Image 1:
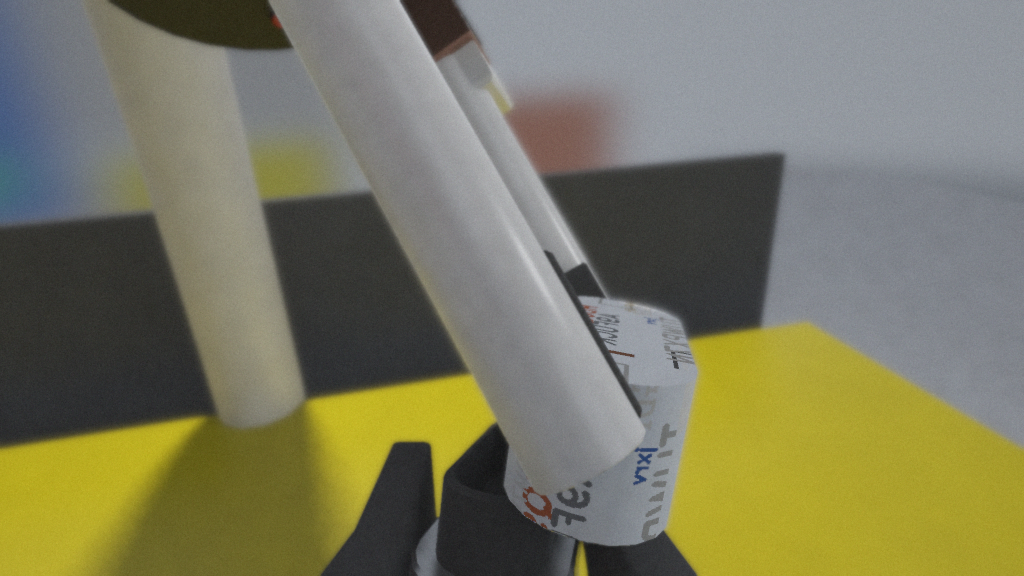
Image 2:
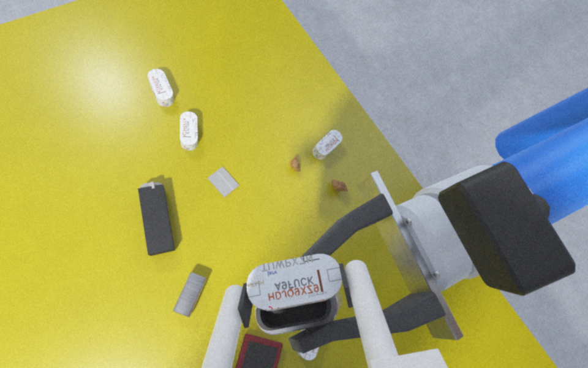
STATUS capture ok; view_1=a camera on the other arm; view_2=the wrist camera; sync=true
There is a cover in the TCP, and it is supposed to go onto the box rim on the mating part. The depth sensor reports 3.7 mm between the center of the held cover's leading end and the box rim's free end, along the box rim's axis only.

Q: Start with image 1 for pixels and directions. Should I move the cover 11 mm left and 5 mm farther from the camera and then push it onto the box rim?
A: Not yet. Swing the cover's rear end 3° left and 9° farther from the camera, pivoting on its leading end. Then make that move, and slide it straight on.
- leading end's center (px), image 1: [593, 449]
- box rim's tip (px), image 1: [518, 452]
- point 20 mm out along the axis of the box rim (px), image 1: [531, 328]
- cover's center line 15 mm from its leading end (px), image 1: [609, 352]
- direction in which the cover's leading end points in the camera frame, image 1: [-0.13, 0.98, 0.18]
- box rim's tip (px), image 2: [292, 309]
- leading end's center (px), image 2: [294, 284]
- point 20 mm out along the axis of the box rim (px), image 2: [286, 312]
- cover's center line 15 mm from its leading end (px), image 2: [294, 281]
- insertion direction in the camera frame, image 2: [0.15, 0.28, 0.95]
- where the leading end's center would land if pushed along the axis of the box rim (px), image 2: [296, 284]
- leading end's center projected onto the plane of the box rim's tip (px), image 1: [590, 473]
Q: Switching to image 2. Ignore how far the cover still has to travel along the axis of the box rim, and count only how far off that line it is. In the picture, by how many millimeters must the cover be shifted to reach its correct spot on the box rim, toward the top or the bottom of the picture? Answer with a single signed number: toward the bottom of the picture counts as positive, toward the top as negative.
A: +12 mm
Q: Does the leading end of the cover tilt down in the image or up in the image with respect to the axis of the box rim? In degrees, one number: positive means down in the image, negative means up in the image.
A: 5
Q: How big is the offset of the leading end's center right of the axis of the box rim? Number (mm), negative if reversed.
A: 2
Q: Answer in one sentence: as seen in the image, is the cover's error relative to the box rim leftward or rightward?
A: Its error is rightward.
